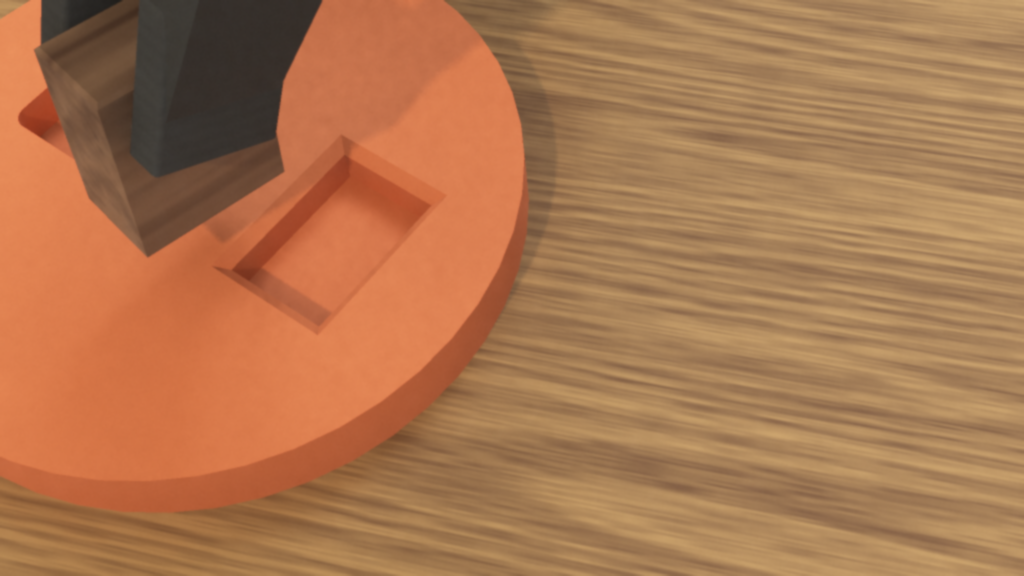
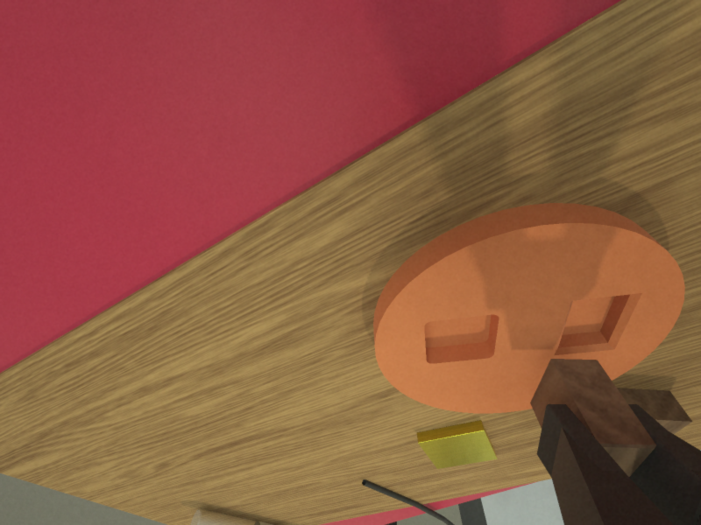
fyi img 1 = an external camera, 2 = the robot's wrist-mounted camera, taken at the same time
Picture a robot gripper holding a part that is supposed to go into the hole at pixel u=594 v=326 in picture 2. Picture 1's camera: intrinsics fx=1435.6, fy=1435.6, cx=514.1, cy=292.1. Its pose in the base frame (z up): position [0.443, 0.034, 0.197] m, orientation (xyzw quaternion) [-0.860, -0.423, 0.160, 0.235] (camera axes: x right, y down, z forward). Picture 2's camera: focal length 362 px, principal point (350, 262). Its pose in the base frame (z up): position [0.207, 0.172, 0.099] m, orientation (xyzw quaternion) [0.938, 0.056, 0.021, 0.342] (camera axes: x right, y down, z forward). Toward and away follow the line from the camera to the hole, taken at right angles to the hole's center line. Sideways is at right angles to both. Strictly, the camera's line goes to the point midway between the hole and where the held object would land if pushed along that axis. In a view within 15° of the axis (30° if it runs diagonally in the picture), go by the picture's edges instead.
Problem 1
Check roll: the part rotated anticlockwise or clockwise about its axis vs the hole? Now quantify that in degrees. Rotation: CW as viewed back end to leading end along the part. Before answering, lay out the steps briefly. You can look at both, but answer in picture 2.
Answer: Across its leading end, its midline runs from (540, 380) to (581, 381)
Matched to the hole, that would run from (540, 382) to (582, 379)
So it's rolled about 10° clockwise
Answer: 10 deg clockwise
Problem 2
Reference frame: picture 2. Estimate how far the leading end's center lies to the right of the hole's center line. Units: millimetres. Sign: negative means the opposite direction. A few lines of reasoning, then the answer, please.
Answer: Leading end at (561, 381), hole at (594, 326)
Gap along the axis ≈ 13.6 mm
Pushed straight in, it lands at (545, 350)
Its miss has a component of 54.6 px to the left
Scale that way ≈ 2.86 px/mm
Offset = 54.6 / 2.86 = 19.1 mm
Answer: -19.1
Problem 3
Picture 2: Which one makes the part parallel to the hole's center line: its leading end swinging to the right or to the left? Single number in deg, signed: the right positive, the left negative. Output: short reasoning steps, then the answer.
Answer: Leading end at (561, 381)
10 mm back along its center line: (574, 405)
If it were straight, that would be at (573, 406)
The difference has a component of 1.4 px to the right
At about 3.12 px/mm, that's 1.4 / 3.12 = 0.4 mm
Its back end leans asin(0.4 / 10) = 2° that way, so its leading end points to the left
Answer: 2
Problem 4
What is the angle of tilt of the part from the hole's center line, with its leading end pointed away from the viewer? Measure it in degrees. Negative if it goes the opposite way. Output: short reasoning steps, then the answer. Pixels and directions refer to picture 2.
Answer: If it were straight, the part would be seen about 63° from end-on
It's seen about 57° from end-on
Its back end leans 63 - 57 = 6° toward the viewer, so its leading end points away from the viewer
Answer: 6
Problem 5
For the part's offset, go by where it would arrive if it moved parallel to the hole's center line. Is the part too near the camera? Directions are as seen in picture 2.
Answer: No
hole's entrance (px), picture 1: (330, 230)
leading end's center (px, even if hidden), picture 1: (188, 187)
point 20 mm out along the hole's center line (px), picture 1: (305, 153)
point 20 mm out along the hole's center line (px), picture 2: (625, 374)
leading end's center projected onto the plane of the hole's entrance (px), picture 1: (210, 238)
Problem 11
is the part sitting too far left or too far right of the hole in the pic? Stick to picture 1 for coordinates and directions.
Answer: too far left
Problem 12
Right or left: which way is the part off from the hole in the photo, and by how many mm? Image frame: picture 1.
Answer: Left, 18.3 mm
